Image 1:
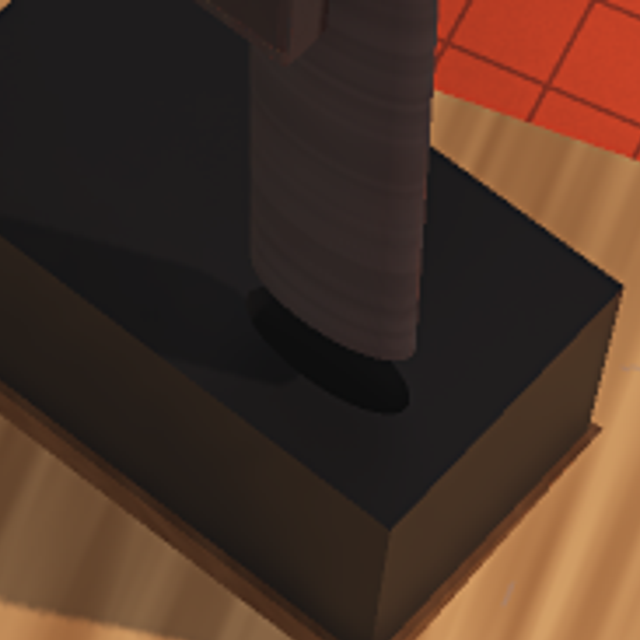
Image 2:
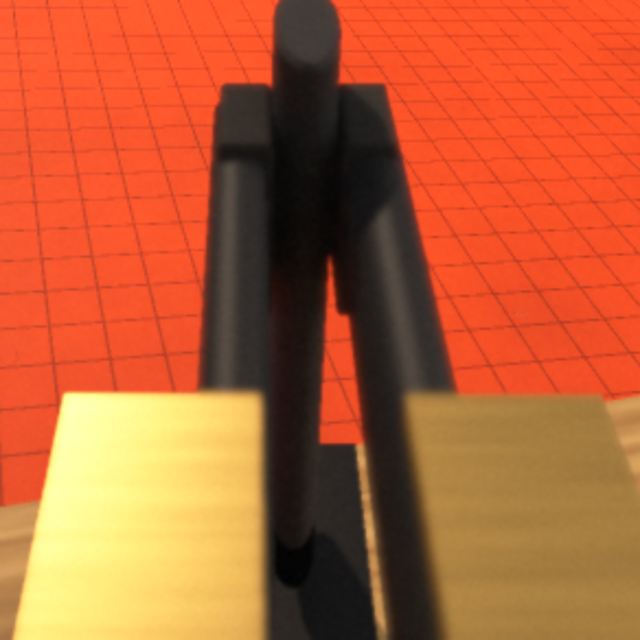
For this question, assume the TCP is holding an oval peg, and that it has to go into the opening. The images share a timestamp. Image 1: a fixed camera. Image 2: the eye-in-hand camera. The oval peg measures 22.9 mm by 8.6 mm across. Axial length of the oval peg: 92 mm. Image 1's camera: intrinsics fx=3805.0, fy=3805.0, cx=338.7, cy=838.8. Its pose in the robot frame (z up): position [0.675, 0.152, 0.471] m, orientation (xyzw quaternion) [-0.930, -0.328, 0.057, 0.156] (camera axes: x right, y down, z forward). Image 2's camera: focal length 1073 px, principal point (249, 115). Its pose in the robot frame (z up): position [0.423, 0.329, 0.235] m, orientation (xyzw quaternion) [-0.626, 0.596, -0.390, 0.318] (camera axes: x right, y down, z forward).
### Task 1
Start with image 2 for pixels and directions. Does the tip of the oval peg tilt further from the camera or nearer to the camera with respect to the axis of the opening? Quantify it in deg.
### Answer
3.3° further
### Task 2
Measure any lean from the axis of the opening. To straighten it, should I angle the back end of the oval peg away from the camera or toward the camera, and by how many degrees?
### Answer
Away from the camera, 3.3 degrees
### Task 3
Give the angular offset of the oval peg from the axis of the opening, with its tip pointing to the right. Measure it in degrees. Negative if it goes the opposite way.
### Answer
-0.2
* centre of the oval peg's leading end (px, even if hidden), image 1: (332, 303)
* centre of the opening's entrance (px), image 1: (327, 350)
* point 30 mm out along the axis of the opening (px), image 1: (345, 203)
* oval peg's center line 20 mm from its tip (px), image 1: (336, 198)
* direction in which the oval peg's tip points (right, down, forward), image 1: [-0.02, 0.44, 0.90]
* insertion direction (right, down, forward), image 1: [-0.07, 0.41, 0.91]
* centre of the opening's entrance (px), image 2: (290, 531)
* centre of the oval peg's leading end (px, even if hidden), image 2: (291, 492)
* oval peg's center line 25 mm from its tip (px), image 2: (294, 392)
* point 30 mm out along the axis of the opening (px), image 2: (293, 407)
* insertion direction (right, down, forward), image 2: [0.00, 0.87, 0.50]
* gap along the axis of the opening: 9.9 mm
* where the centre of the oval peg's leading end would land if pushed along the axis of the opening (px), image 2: (290, 531)
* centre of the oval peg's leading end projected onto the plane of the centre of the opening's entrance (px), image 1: (326, 349)
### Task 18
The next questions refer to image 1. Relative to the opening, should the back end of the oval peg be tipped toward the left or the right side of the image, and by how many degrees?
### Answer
Toward the right side, 2.8 degrees
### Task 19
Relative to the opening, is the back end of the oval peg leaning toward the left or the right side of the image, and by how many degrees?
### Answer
Toward the left side, 2.8 degrees
